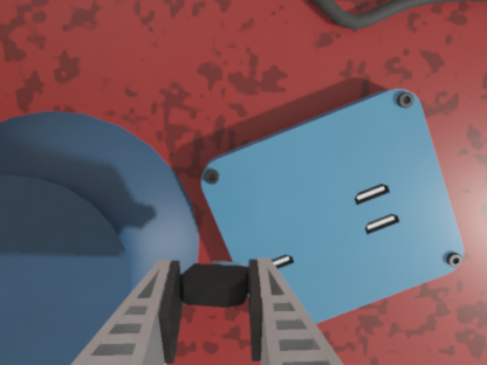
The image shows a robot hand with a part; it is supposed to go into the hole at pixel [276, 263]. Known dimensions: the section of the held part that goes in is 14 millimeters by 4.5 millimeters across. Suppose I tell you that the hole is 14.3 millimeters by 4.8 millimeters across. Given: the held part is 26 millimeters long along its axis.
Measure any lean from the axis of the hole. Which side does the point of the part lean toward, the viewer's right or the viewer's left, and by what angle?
The viewer's right, 10°

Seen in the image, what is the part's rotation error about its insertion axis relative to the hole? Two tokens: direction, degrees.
clockwise 21

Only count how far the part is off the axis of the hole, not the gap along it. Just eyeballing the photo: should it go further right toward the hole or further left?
It should go further right.

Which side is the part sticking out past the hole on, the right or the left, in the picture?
left

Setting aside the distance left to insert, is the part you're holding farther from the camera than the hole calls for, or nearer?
Nearer

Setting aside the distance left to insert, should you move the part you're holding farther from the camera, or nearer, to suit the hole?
Farther

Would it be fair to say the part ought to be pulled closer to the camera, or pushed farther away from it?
pushed

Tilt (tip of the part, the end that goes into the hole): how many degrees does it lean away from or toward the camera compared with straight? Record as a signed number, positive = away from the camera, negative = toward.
12°

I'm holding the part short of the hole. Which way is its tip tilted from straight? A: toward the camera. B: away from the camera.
B

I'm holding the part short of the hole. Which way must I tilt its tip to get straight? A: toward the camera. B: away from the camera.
A
